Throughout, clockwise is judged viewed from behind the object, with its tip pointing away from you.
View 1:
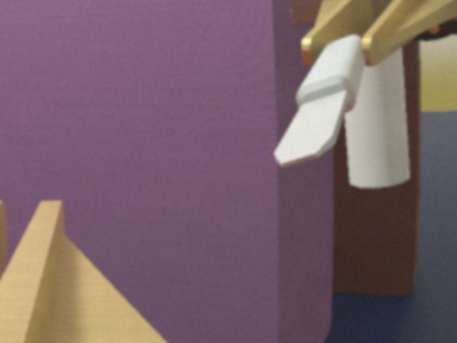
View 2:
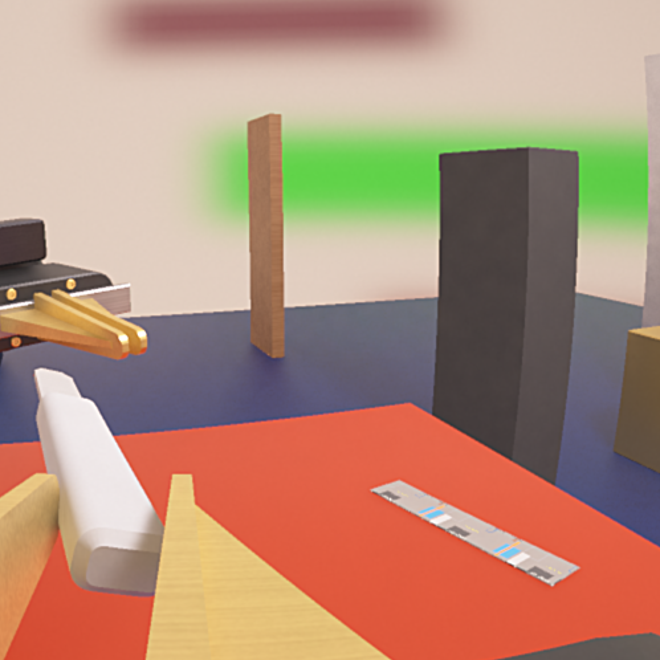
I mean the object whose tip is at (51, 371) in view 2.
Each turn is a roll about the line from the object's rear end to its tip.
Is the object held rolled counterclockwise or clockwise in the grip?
clockwise
